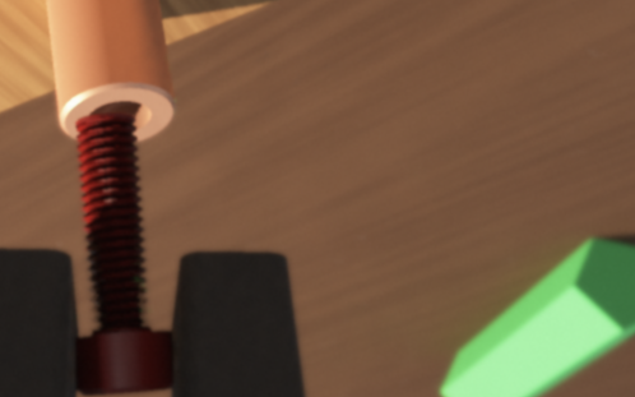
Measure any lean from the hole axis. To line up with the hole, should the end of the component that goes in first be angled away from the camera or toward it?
away
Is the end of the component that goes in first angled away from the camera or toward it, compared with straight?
toward
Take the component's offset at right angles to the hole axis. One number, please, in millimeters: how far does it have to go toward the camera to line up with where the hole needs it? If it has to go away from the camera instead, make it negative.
-7.0 mm
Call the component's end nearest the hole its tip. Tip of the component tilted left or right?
Right
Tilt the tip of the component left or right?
Left
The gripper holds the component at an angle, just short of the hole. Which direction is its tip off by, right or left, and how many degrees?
Right, 3 degrees
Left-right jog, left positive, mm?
-1.3 mm
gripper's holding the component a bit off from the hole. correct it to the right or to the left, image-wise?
to the right
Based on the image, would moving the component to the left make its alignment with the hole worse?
Yes
